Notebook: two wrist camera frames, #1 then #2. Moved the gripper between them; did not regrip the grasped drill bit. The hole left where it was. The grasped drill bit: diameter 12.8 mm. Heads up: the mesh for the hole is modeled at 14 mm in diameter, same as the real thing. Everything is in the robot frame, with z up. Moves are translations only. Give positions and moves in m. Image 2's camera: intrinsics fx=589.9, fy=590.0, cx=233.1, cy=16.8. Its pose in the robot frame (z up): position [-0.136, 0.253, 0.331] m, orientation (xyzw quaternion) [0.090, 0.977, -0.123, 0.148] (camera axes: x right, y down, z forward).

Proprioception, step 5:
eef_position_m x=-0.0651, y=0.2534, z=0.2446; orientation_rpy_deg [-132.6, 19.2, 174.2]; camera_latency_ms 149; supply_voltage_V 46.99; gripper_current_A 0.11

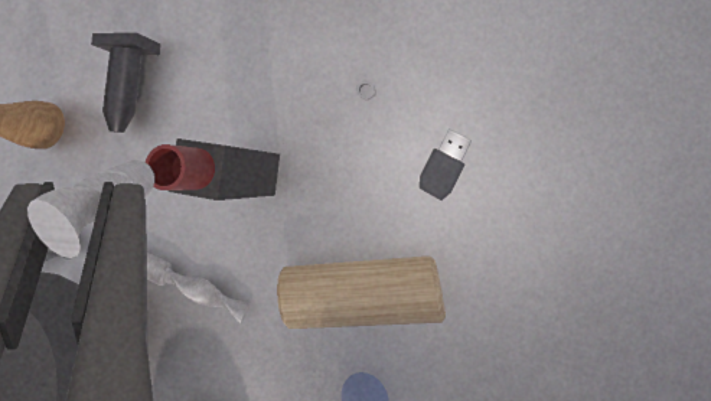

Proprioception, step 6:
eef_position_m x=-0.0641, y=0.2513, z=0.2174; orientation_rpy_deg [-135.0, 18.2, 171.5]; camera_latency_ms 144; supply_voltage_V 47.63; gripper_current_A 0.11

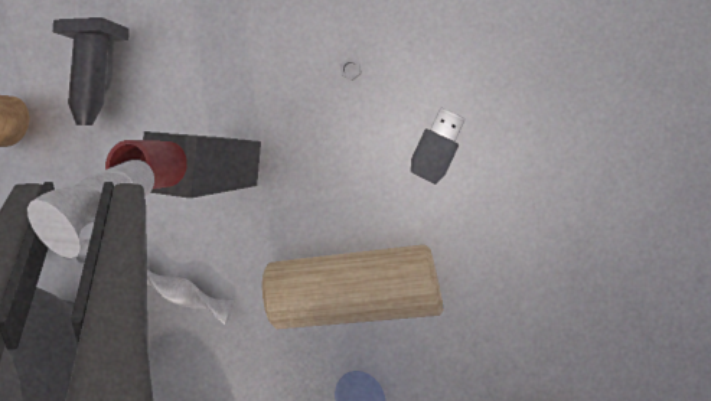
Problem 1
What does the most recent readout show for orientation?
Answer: [-135.0, 18.2, 171.5]
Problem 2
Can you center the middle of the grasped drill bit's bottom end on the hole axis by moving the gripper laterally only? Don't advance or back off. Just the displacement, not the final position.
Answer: x=0.0040, y=-0.0051, z=0.0000
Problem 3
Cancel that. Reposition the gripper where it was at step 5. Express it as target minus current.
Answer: x=-0.0010, y=0.0021, z=0.0272
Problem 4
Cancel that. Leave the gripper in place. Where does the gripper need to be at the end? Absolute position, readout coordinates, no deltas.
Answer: x=-0.0641, y=0.2513, z=0.2174
